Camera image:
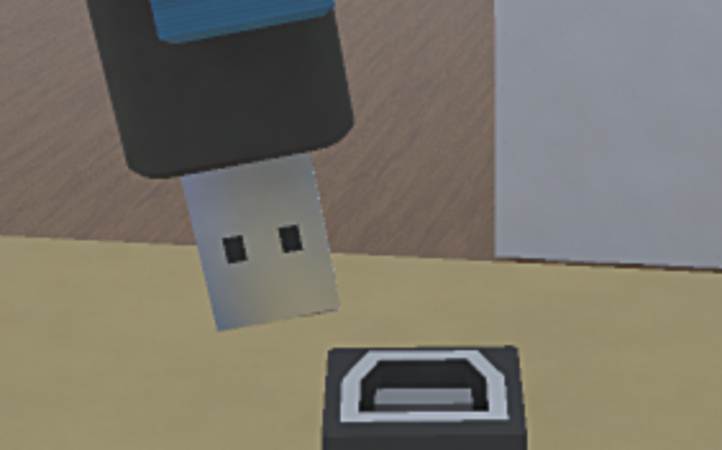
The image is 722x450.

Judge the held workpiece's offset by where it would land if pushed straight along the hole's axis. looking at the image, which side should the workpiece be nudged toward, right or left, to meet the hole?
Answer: right
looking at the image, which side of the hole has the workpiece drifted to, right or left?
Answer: left
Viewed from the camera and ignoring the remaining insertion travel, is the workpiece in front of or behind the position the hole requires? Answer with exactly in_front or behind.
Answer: behind
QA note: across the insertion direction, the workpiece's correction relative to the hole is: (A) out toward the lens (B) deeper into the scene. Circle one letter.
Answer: A
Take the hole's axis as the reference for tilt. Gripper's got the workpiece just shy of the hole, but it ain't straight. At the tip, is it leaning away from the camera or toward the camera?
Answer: Away
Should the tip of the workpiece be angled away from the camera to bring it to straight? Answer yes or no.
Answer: no
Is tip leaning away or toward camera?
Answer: away
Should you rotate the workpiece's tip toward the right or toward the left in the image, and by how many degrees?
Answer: Toward the left, 8°
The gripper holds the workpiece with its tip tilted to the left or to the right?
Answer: The tip is tilted to the right.
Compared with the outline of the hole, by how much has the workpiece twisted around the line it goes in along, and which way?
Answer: Anticlockwise, 6°.
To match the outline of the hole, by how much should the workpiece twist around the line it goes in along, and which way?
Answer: Clockwise, 6°.
